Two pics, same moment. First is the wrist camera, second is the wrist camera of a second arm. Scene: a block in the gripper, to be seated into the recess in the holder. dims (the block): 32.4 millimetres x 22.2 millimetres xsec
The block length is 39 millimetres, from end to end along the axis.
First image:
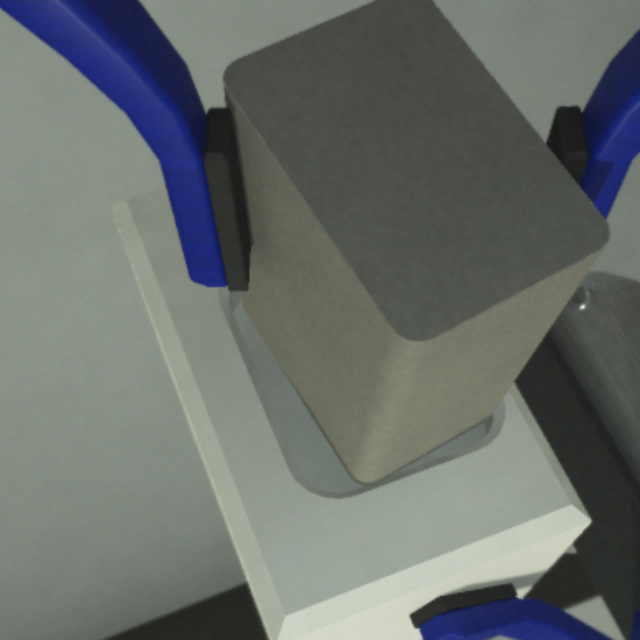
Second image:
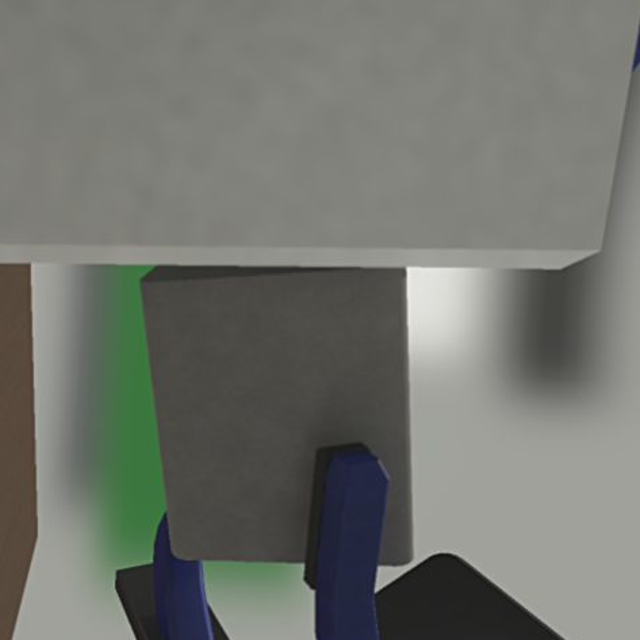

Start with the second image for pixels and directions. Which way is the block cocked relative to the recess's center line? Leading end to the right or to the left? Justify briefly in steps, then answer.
Leading end at (270, 257)
30 mm back along its center line: (285, 461)
If it were straight, that would be at (261, 460)
The difference has a component of 23.5 px to the right
At about 6.95 px/mm, that's 23.5 / 6.95 = 3.4 mm
Its back end leans asin(3.4 / 30) = 7° that way, so its leading end points to the left
Final answer: left
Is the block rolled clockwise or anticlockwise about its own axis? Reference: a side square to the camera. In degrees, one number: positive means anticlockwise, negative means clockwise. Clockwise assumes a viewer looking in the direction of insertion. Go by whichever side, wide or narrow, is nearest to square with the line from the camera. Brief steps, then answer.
Across its leading end, its midline runs from (154, 266) to (396, 248)
Square to the camera, that would run from (152, 267) to (395, 247)
So it's rolled about 4° anticlockwise
Final answer: 4
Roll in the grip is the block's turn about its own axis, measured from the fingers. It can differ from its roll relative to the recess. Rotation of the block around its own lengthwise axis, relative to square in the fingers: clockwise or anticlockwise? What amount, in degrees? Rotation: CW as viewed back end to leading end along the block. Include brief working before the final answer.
Across its leading end, its midline runs from (154, 266) to (396, 248)
Square in the fingers, that would run from (157, 277) to (371, 240)
So it's rolled about 31° anticlockwise
Final answer: 31 degrees anticlockwise
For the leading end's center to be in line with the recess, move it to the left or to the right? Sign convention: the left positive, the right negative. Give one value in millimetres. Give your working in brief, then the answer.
Leading end at (270, 257), recess at (250, 242)
Gap along the axis ≈ 2.0 mm
Pushed straight in, it lands at (271, 243)
Its miss has a component of 20.6 px to the right
Scale that way ≈ 7.51 px/mm
Offset = 20.6 / 7.51 = 2.7 mm
Final answer: 2.7
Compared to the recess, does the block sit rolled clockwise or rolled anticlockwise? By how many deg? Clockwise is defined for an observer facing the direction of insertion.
10 degrees anticlockwise
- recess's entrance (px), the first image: (357, 347)
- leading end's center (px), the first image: (366, 354)
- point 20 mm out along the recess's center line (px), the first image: (363, 251)
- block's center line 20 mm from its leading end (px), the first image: (385, 273)
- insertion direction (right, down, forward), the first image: [0.00, 0.38, 0.92]
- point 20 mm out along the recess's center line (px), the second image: (245, 382)
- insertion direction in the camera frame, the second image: [0.00, -0.97, -0.24]
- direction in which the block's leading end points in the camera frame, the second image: [-0.11, -0.97, -0.22]
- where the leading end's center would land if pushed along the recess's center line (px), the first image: (365, 362)
